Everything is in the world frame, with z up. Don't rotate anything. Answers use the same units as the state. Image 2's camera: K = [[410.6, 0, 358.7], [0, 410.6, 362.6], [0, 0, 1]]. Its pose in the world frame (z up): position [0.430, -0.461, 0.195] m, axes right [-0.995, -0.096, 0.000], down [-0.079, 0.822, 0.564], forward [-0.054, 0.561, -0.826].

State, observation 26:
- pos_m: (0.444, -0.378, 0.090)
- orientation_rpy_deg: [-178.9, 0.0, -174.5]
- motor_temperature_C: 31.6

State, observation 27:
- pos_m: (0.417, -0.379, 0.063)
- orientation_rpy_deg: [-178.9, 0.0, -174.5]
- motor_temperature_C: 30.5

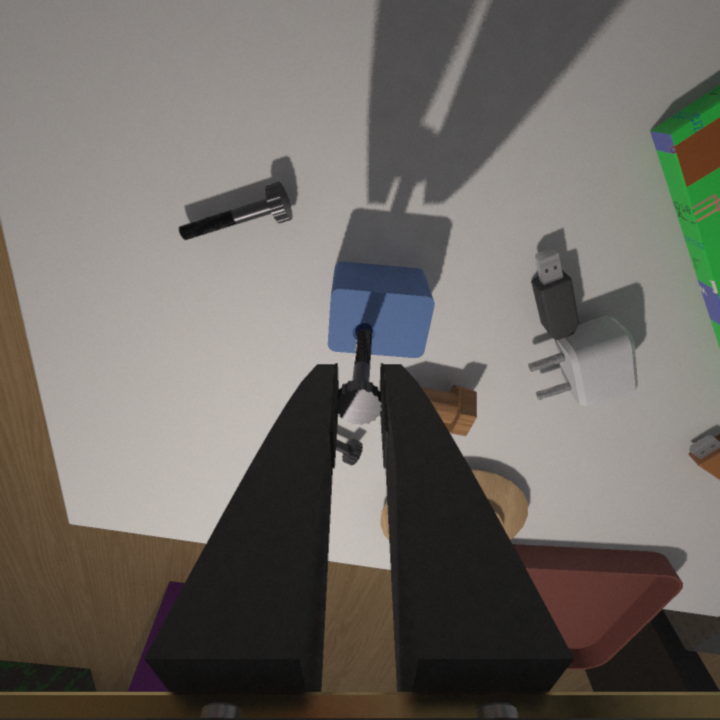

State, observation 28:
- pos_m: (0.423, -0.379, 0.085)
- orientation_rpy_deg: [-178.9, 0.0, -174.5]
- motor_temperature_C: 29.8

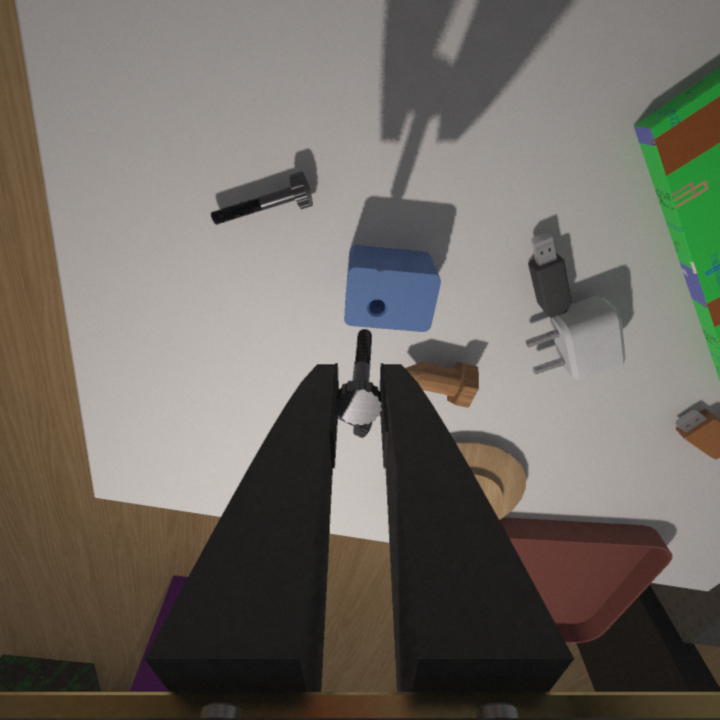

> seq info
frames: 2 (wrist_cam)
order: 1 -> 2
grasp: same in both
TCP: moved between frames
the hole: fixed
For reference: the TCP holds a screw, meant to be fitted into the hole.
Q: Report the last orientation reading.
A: [-178.9, 0.0, -174.5]
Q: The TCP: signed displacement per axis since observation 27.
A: (0.006, 0.000, 0.022)
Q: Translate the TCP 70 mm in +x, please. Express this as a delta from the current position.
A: (0.070, 0.000, 0.000)
